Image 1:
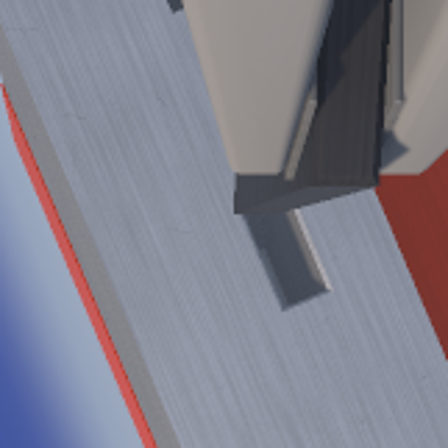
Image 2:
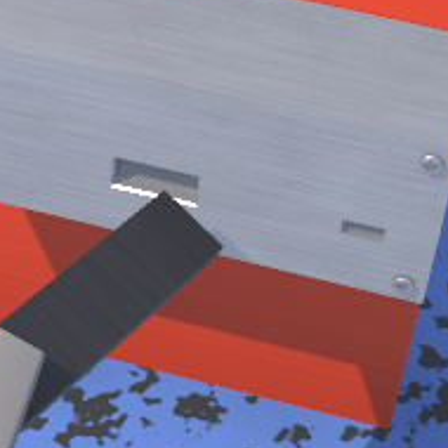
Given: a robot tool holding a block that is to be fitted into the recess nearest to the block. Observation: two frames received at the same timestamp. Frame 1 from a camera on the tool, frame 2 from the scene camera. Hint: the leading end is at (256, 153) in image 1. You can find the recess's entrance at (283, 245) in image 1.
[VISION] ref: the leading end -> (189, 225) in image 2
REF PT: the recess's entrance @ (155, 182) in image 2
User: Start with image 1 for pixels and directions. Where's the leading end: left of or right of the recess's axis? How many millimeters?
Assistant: left, 8.7 mm

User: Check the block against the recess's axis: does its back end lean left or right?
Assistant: right

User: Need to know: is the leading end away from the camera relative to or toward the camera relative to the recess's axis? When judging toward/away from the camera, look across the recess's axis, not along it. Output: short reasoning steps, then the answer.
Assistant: Image 1: leading end at (256, 153), recess at (283, 245)
Image 2: leading end at (189, 225), recess at (155, 182)
Let g be the gap along the axis, d the offset away from image 1's camera, and s the offset to the right in image 1
s ≈ -8.7 mm
In image 1 it looks 12.1 mm out along the axis: 0.37 g + 0.93 d + 0.05 s = 12.1
In image 2 it looks 6.2 mm out along the axis: 0.68 g + 0.32 d + 0.66 s = 6.2
Solving: g = 13.8 mm, d = 8.0 mm
Answer: away

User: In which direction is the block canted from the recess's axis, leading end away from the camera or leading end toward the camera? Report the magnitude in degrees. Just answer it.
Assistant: away, 19°

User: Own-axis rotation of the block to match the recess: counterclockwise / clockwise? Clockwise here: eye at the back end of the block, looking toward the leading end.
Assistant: counterclockwise

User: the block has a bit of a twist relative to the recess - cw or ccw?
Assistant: cw
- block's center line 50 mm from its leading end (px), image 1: (303, 117)
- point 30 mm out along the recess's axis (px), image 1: (309, 170)
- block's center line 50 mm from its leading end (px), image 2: (62, 333)
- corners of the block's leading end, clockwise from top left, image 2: (167, 193), (221, 244), (210, 257), (158, 206)
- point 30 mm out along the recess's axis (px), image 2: (120, 266)
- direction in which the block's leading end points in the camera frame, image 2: [0.54, -0.41, 0.74]
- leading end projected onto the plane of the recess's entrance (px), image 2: (203, 187)
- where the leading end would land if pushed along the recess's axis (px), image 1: (248, 188)
